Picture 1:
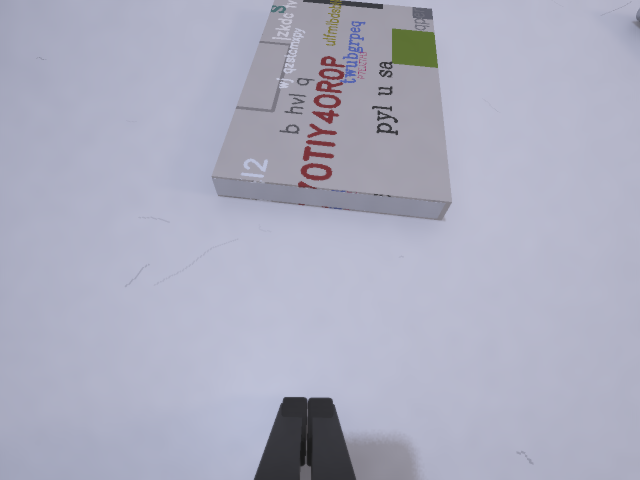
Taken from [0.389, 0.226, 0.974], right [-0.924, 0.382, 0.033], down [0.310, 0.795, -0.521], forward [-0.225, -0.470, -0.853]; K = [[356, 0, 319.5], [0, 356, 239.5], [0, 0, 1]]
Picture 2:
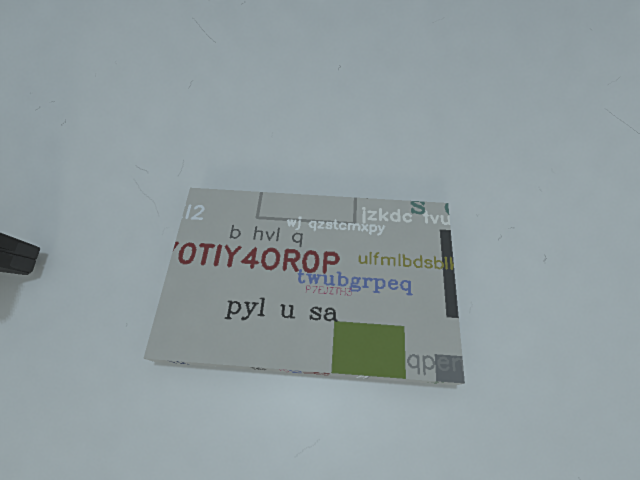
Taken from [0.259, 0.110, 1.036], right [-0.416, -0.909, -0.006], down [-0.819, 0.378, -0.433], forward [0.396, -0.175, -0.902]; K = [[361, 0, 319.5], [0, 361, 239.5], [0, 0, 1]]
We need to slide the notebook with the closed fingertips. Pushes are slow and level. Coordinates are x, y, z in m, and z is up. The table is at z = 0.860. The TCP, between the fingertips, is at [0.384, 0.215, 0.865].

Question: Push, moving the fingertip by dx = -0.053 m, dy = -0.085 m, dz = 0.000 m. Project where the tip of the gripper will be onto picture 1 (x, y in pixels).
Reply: [351, 152]

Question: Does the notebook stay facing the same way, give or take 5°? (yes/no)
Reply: yes
